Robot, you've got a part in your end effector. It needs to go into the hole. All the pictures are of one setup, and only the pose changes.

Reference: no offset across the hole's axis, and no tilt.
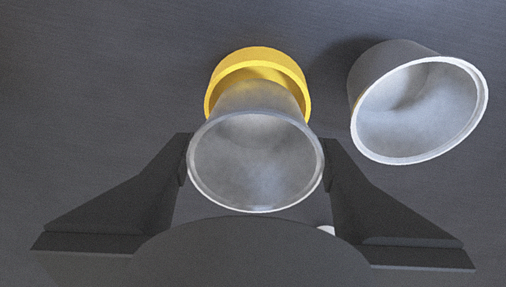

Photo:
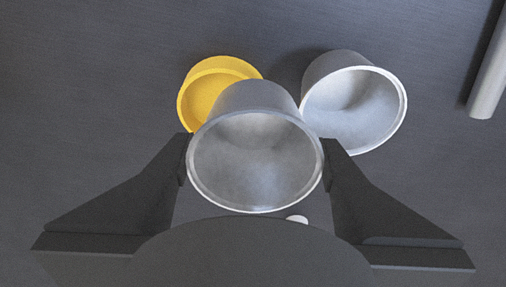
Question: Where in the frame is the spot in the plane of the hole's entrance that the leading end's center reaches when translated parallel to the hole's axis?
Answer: (255, 93)

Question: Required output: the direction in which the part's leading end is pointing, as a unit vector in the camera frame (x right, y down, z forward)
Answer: [0.00, -0.61, 0.79]

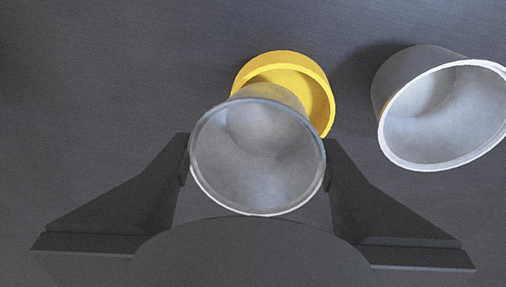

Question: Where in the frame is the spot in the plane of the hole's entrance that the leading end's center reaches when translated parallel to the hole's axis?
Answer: (265, 118)

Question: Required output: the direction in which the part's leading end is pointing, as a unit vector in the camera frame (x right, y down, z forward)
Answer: [0.14, -0.50, 0.86]

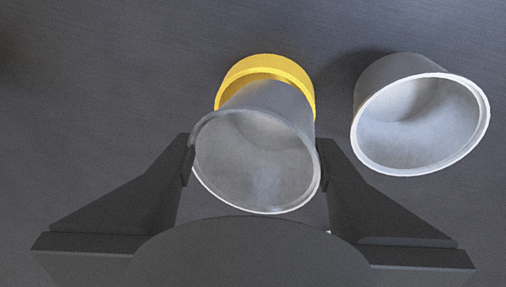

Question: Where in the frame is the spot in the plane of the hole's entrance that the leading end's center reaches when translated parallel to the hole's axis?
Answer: (272, 107)

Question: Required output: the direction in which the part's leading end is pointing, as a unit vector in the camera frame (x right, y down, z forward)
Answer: [0.26, -0.60, 0.76]

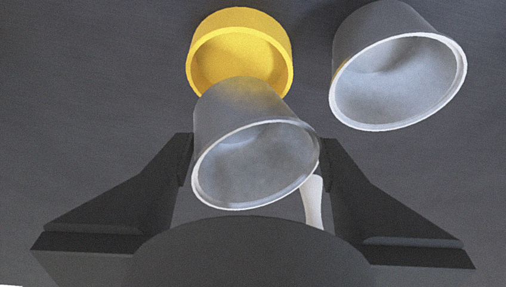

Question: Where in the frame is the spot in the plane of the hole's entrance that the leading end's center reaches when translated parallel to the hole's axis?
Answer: (239, 87)

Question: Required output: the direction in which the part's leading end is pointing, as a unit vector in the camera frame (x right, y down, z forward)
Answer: [-0.28, -0.70, 0.66]

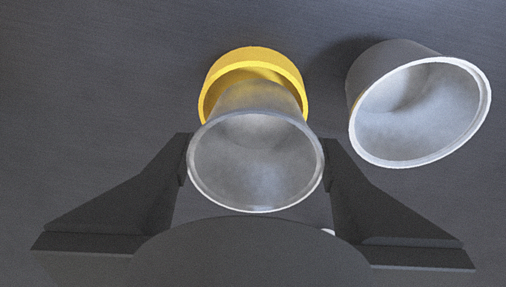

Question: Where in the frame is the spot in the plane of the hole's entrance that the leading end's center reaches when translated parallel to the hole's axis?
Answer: (256, 116)

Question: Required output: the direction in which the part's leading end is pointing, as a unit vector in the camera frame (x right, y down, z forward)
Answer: [0.03, -0.62, 0.78]

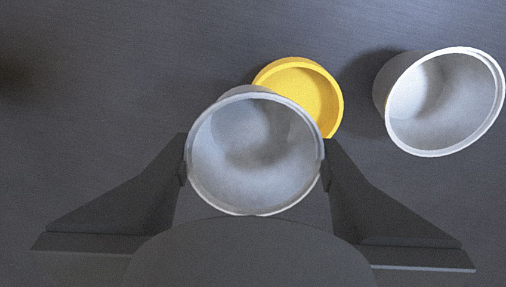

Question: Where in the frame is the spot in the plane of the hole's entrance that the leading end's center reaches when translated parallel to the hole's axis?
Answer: (251, 113)

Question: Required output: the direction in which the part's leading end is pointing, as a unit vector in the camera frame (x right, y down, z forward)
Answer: [-0.05, -0.42, 0.90]

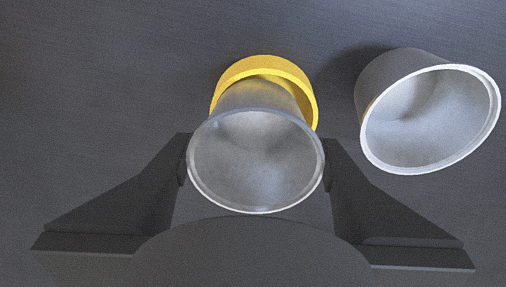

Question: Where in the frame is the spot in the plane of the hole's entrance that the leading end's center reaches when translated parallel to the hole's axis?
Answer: (256, 118)

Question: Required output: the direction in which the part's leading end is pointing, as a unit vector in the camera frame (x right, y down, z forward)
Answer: [0.03, -0.59, 0.80]
